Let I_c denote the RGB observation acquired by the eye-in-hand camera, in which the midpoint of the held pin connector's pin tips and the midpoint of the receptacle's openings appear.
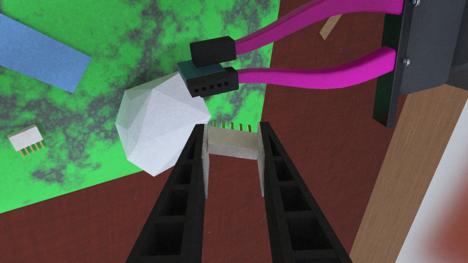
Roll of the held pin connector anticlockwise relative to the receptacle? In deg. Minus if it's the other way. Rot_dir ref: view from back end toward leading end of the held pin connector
-17
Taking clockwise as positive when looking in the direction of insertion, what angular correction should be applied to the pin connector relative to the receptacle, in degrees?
-17°
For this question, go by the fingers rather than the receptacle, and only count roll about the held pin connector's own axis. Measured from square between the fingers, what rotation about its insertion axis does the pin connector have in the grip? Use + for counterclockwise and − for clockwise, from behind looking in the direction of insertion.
-12°
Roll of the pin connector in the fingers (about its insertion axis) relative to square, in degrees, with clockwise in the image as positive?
12°
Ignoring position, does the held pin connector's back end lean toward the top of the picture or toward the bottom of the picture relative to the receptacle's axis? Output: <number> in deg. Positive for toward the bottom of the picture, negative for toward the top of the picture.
+2
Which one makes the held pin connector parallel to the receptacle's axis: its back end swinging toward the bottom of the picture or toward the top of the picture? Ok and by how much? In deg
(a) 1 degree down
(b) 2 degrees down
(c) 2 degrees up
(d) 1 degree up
c
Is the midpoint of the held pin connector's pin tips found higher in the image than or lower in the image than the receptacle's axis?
lower
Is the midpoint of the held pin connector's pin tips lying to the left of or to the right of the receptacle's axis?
right
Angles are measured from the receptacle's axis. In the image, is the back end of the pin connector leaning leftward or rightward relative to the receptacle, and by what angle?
Leftward, 16°
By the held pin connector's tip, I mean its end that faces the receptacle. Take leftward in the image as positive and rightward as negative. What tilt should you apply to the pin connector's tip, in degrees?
16°
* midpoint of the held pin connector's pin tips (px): x=231, y=123
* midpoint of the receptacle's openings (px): x=211, y=87
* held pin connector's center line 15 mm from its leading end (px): x=232, y=144
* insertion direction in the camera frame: [-0.30, -0.47, 0.83]
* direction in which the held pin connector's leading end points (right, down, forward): [-0.02, -0.52, 0.85]
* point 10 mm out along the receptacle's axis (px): x=217, y=95
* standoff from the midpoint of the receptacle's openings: 26.0 mm
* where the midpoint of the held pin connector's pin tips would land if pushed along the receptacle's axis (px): x=215, y=98
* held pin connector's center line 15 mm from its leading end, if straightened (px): x=243, y=141
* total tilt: 16 degrees
